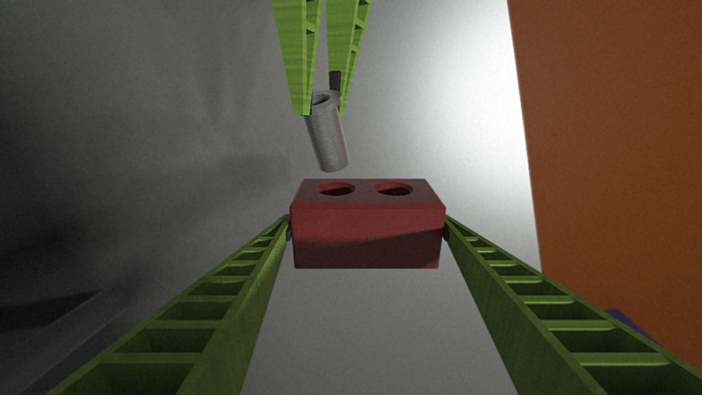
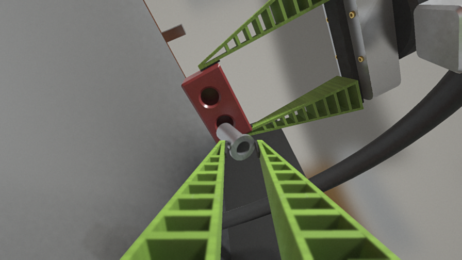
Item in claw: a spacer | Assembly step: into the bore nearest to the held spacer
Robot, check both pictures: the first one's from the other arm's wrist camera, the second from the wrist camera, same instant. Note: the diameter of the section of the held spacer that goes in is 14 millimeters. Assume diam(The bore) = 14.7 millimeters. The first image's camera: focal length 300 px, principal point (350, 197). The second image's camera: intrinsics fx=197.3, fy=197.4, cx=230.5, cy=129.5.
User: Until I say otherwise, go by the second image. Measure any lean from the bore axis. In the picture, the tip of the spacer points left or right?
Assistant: left

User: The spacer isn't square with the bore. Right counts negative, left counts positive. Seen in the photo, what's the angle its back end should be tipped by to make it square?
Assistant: 18.9°

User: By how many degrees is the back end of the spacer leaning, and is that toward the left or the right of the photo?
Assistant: 18.9°, toward the right.

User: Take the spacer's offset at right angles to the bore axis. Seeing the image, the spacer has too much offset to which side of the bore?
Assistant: The left

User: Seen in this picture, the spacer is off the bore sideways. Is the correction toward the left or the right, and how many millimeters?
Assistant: Toward the right, 2.0 mm

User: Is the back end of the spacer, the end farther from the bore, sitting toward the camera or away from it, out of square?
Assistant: Away from it

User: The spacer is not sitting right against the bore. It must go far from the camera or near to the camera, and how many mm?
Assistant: Near to the camera, by 1.2 mm.

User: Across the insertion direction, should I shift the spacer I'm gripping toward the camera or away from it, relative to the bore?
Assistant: I should shift it toward the camera.

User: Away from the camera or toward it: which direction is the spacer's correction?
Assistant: Toward the camera.
